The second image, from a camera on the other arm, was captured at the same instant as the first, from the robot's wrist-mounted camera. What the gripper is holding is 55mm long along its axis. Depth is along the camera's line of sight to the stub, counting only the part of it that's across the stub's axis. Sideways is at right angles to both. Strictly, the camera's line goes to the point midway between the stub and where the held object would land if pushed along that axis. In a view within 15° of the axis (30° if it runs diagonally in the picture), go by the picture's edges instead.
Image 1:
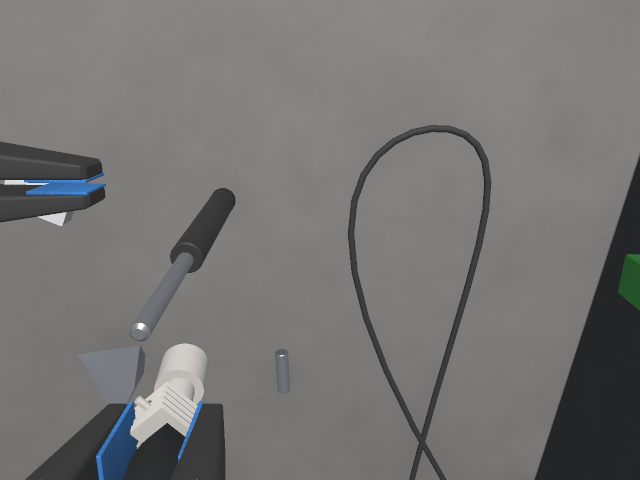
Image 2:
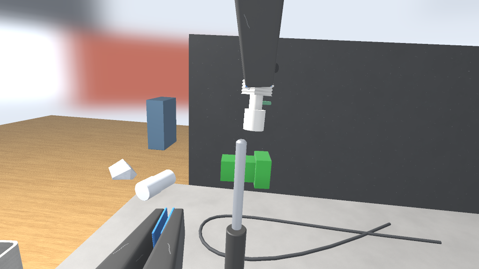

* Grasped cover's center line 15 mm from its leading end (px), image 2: (255, 108)
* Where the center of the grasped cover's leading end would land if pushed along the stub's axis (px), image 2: (252, 134)
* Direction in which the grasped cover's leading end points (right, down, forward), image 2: [-0.09, 0.98, 0.15]
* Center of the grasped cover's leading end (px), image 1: (185, 362)
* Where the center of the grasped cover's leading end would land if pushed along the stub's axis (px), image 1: (188, 356)
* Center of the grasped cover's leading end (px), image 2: (253, 129)
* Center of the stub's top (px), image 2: (241, 139)
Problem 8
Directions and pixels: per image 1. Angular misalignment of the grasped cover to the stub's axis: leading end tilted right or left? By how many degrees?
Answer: 6° left
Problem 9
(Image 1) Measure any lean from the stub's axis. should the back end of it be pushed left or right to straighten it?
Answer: left
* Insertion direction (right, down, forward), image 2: [-0.05, 0.97, 0.25]
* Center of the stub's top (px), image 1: (138, 334)
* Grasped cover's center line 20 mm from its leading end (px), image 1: (176, 403)
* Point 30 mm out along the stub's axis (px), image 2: (244, 92)
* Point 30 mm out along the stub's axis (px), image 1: (102, 391)
